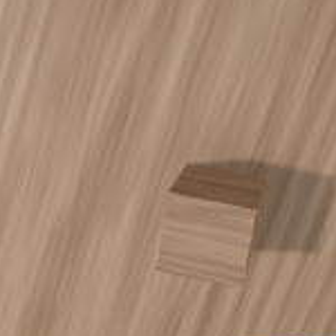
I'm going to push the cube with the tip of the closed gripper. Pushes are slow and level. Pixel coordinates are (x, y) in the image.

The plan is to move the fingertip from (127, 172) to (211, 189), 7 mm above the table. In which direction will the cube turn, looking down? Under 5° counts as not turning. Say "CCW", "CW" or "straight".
CW
